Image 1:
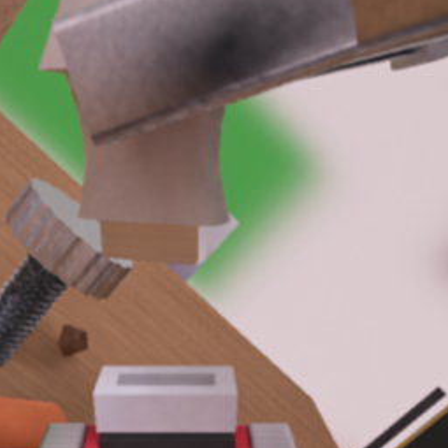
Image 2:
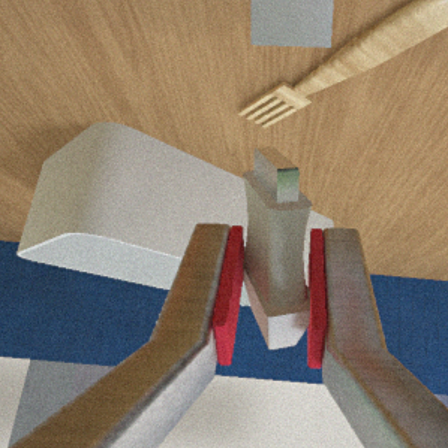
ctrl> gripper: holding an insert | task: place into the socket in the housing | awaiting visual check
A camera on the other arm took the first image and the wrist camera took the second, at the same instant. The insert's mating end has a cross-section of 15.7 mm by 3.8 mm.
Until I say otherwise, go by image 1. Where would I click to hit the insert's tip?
(153, 259)
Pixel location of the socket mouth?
(166, 379)
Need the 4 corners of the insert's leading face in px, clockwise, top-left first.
(104, 257), (115, 253), (203, 260), (195, 265)
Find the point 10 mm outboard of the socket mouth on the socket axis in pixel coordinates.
(165, 322)
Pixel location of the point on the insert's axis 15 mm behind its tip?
(150, 150)
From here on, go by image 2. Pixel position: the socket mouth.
(292, 43)
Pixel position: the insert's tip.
(275, 156)
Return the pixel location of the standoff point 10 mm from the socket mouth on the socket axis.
(290, 106)
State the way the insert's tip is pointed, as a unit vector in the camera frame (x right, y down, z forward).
[0.03, -0.92, -0.39]
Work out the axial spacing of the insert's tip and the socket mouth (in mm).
19.3 mm
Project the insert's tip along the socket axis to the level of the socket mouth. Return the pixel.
(277, 43)
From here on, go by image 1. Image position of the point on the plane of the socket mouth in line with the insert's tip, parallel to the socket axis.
(157, 373)
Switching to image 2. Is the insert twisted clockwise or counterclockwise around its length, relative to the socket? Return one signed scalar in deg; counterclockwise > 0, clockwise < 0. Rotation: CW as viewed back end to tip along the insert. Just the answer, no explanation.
-20
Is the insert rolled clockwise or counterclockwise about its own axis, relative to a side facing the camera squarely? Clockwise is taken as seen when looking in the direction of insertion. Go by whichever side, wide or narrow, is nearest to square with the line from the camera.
clockwise
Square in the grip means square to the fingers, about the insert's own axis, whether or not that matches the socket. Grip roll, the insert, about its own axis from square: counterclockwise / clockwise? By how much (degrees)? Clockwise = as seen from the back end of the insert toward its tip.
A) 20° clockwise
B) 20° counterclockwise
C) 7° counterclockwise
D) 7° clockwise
A
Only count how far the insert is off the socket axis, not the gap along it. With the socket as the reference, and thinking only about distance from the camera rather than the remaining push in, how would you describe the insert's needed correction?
Closer to the camera
